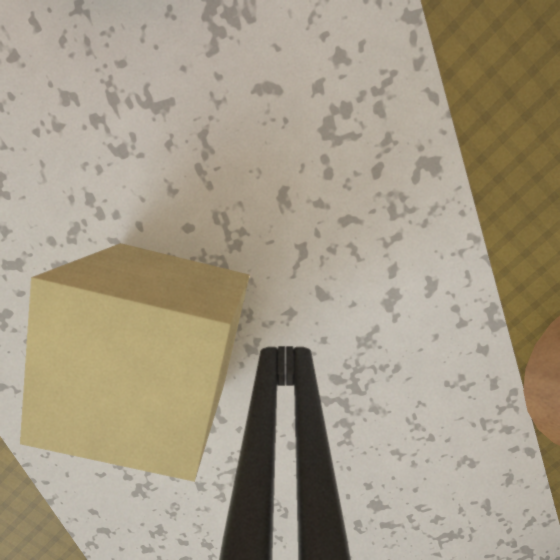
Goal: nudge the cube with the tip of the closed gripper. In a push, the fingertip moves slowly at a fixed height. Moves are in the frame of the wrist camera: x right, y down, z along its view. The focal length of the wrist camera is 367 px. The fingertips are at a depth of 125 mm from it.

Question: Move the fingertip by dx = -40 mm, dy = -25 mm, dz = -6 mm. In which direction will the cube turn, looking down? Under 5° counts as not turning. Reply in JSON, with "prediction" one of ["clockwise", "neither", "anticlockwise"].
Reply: {"prediction": "anticlockwise"}
